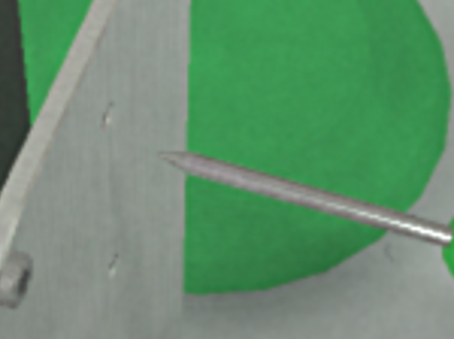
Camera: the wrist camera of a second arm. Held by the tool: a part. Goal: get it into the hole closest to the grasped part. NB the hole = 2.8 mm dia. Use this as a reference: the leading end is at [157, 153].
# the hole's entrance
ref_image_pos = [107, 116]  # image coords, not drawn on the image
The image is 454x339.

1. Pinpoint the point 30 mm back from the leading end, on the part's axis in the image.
[416, 227]
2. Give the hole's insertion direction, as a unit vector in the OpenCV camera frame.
[-0.94, -0.28, 0.17]
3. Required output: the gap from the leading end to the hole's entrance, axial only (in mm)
5.7 mm
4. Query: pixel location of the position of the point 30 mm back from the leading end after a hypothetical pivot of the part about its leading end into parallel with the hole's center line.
[420, 228]
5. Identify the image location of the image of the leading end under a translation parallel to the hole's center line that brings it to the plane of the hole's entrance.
[109, 139]
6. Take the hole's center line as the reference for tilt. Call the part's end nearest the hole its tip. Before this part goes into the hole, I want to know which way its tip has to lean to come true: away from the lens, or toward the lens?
Away from the lens
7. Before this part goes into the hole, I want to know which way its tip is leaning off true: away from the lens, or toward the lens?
Toward the lens
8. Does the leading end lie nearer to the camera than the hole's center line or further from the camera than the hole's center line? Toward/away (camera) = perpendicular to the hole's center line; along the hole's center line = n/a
further
